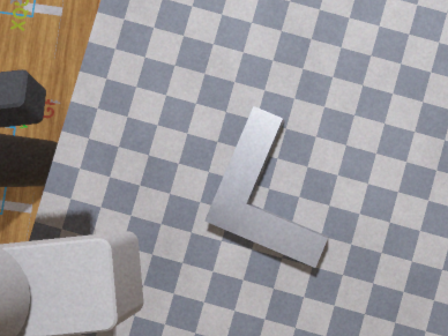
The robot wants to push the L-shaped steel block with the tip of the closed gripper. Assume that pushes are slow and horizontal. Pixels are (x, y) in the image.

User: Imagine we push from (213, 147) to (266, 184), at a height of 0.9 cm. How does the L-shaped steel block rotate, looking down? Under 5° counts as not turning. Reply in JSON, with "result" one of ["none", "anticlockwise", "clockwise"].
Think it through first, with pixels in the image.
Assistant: In the image, it goes mostly right.
The center of mass is at (260, 196).
The push's line passes above the center of mass.
Pushing right, above the center of mass, turns it clockwise.
Answer: {"result": "clockwise"}
